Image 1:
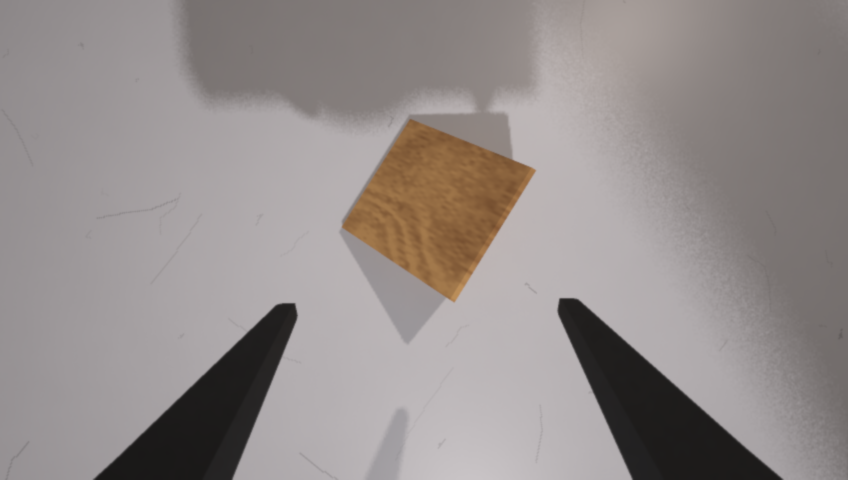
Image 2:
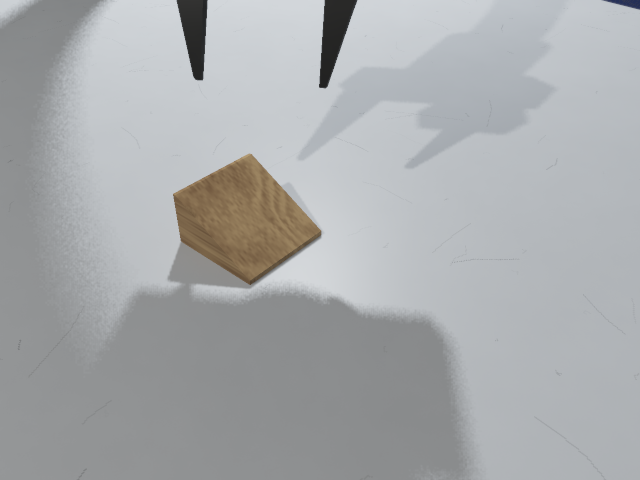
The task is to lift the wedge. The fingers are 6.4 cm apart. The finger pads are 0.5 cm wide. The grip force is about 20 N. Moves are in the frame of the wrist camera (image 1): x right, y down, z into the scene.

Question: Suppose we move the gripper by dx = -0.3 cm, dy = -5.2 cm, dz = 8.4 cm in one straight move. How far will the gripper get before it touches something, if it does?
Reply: About 5.5 cm

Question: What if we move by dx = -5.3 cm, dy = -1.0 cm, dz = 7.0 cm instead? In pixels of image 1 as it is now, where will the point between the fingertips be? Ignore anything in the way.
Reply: (299, 254)

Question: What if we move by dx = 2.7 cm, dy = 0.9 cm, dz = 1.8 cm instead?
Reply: (519, 326)
